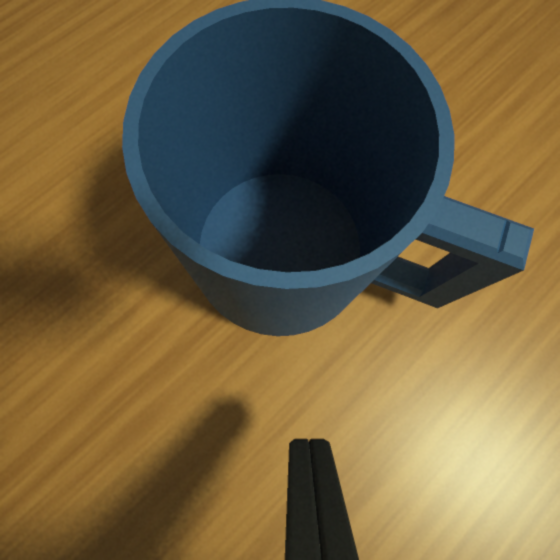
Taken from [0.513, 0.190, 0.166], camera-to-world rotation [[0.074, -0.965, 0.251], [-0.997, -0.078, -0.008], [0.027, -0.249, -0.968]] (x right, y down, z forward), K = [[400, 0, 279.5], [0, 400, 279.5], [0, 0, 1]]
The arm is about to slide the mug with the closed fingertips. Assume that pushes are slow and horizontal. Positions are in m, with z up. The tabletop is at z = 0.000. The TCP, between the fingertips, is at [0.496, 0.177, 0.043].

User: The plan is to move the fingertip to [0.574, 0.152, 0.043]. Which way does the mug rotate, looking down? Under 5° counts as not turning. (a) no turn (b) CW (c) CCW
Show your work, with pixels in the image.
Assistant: The push goes from [308, 448] to [395, 206].
In the image, it goes mostly up.
The center of mass is at [299, 221]. Projected to the push's height, it's at [300, 214].
The push's line passes right of the center of mass.
Pushing up, right of the center of mass, turns it counterclockwise.
Answer: c
